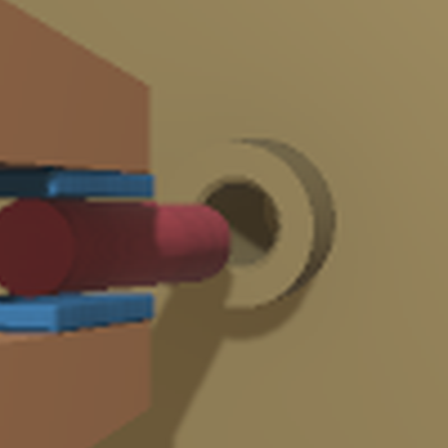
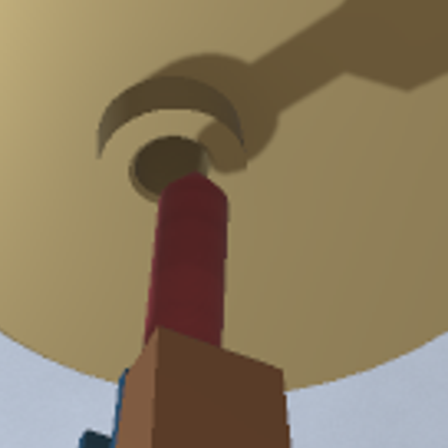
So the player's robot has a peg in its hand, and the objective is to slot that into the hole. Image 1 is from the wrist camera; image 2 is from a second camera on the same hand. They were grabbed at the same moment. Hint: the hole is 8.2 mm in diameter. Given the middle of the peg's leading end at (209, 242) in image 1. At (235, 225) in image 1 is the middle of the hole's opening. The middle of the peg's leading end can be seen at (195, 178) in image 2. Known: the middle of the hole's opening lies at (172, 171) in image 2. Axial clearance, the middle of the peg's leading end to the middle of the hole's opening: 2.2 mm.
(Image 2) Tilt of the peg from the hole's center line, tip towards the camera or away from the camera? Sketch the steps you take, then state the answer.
If it were straight, the peg would be seen about 37° from end-on
It's seen about 39° from end-on
Its rear end leans 39 - 37 = 2° away from the camera, so its tip points towards the camera
Answer: towards
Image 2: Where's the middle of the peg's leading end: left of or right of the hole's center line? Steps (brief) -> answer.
Tip at (195, 178), hole at (172, 171)
Gap along the axis ≈ 2.2 mm
Pushed straight in, it lands at (194, 166)
Its miss has a component of 21.9 px right
Scale that way ≈ 9.21 px/mm
Offset = 21.9 / 9.21 = 2.4 mm
Answer: right
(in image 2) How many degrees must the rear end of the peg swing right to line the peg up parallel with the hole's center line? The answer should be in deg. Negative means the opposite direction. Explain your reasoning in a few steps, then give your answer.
Tip at (195, 178)
20 mm back along its center line: (185, 309)
If it were straight, that would be at (210, 301)
The difference has a component of 26.1 px left
At about 10.48 px/mm, that's 26.1 / 10.48 = 2.5 mm
Its rear end leans asin(2.5 / 20) = 7° that way, so its tip points right
Answer: 7
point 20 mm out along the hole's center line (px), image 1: (149, 247)
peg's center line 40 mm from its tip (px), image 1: (48, 247)
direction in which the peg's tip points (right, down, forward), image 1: [0.31, 0.00, 0.95]
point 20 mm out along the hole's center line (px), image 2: (184, 291)
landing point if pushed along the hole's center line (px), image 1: (217, 240)
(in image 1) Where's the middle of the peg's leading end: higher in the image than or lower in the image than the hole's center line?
lower
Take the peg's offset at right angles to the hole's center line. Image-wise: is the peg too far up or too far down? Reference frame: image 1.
Too far down
